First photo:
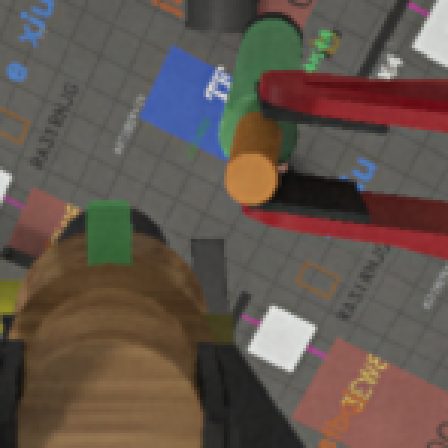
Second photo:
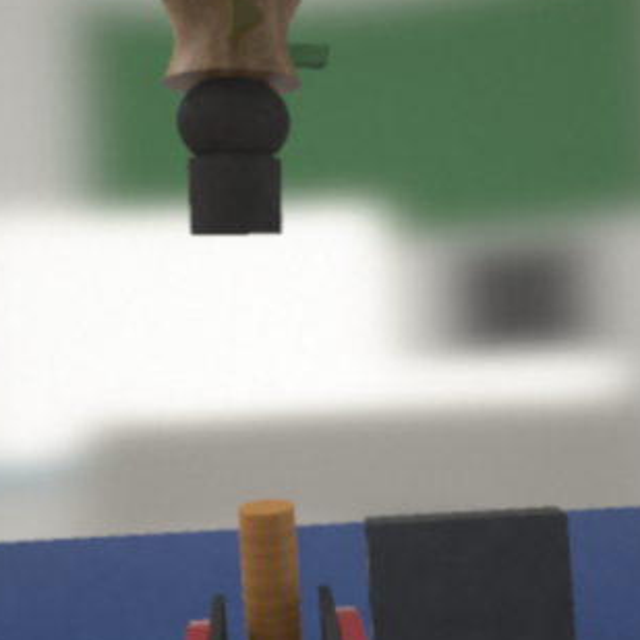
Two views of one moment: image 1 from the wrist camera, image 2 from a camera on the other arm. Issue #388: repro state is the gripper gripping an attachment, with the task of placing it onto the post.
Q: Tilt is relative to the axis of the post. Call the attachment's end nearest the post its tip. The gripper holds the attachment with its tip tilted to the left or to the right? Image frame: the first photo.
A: The tip is tilted to the left.

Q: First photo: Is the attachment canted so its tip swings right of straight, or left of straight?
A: Left

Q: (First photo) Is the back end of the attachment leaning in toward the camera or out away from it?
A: toward

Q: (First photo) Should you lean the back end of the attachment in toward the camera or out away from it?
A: away

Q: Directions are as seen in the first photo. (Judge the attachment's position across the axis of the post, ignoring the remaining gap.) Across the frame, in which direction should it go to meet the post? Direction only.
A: right
